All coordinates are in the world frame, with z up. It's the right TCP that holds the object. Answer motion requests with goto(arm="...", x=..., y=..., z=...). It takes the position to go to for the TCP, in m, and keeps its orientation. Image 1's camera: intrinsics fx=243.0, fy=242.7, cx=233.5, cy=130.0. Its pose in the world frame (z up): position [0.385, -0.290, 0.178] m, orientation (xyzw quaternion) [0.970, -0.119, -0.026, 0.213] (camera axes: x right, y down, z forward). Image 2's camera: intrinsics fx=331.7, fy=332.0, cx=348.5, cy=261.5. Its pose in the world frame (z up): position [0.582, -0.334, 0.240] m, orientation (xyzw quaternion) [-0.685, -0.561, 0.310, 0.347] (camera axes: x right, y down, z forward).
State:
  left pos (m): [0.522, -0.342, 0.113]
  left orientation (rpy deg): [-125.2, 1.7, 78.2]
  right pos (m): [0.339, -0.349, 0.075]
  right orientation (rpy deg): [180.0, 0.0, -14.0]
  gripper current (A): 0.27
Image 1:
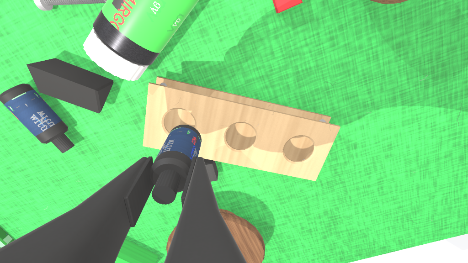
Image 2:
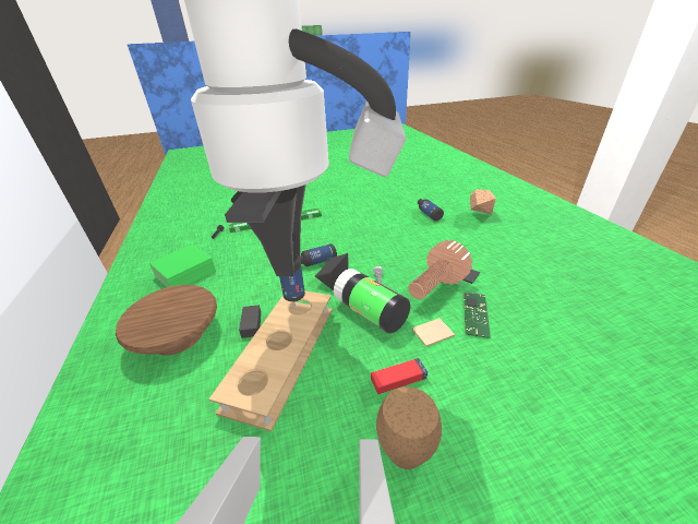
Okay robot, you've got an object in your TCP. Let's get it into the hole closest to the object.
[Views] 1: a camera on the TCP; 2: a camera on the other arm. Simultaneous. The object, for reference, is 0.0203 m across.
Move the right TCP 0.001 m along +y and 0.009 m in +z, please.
goto(arm="right", x=0.339, y=-0.348, z=0.084)
